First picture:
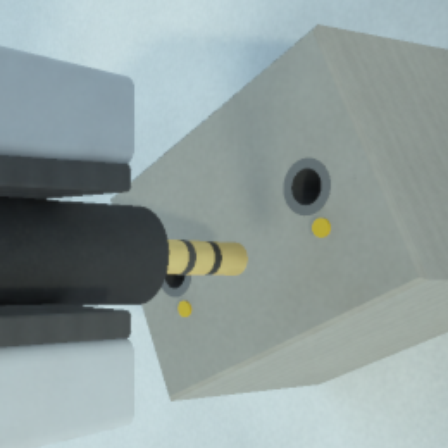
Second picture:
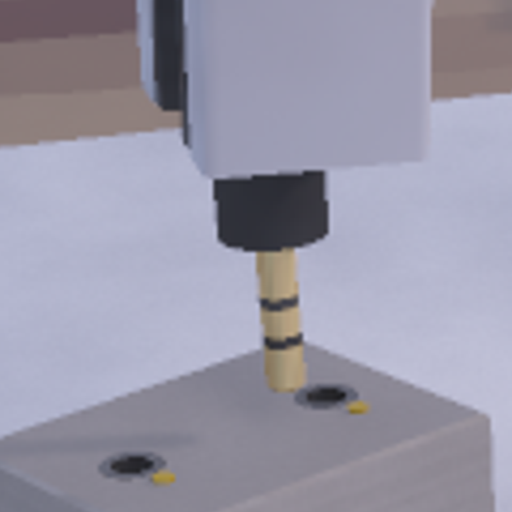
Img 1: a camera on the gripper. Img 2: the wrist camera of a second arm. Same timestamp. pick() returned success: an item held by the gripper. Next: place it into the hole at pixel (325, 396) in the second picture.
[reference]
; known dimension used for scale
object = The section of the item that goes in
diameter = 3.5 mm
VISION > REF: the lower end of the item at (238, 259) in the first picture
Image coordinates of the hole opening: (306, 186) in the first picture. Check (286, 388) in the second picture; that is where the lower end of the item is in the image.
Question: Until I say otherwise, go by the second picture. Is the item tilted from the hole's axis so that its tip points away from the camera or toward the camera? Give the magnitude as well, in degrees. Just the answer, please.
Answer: Toward, 2°
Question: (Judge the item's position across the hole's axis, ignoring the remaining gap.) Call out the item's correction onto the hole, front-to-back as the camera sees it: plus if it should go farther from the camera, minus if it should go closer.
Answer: +8.4 mm
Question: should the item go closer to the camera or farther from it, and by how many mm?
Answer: farther from the camera, 8.4 mm
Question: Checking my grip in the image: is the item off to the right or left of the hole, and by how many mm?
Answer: Left, 3.5 mm
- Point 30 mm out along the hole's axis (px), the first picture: (69, 173)
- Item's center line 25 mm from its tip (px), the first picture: (42, 252)
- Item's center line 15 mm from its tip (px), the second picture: (272, 222)
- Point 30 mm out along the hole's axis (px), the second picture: (304, 70)
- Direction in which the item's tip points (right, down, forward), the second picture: [0.06, 0.85, 0.52]
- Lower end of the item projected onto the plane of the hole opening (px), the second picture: (289, 434)
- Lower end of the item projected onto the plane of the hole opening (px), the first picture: (267, 258)
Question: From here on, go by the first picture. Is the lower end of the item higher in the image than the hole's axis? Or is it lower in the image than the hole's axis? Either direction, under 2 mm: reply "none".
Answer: Lower
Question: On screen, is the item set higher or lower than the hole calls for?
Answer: lower
